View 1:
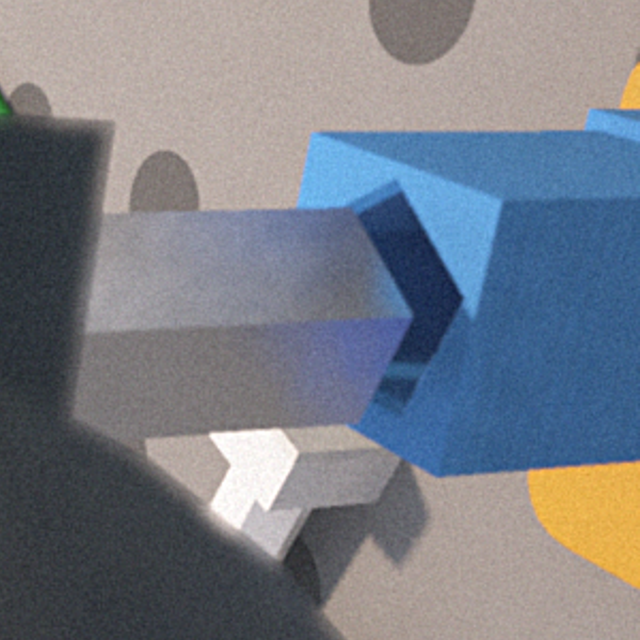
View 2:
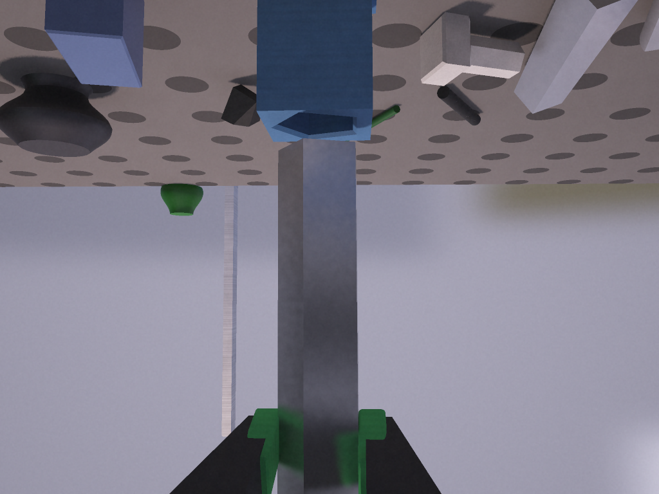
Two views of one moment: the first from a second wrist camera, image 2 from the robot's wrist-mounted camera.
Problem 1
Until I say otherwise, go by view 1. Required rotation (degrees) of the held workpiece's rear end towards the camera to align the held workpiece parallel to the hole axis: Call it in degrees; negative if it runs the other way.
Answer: 0
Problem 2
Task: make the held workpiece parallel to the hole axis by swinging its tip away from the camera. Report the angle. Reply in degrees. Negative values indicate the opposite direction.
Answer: 0
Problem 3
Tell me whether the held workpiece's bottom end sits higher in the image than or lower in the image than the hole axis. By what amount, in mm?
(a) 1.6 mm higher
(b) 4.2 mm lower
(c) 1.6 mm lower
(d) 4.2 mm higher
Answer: c
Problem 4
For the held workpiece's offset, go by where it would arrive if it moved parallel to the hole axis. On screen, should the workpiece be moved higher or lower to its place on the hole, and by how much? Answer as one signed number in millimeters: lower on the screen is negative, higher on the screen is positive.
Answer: +1.6 mm
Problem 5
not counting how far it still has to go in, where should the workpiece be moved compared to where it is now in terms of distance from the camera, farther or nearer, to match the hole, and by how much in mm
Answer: farther, 1.9 mm
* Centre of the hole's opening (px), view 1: [371, 297]
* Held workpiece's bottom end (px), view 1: [330, 315]
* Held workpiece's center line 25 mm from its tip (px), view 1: [104, 326]
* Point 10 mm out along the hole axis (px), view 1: [286, 300]
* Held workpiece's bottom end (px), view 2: [320, 149]
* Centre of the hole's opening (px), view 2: [318, 126]
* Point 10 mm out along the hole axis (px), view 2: [318, 165]
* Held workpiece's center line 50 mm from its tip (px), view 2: [321, 352]
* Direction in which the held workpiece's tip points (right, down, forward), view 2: [-0.01, -1.00, 0.09]
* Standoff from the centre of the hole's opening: 6.6 mm
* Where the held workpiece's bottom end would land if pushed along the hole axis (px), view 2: [320, 124]
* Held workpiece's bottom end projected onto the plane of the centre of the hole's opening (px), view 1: [386, 312]
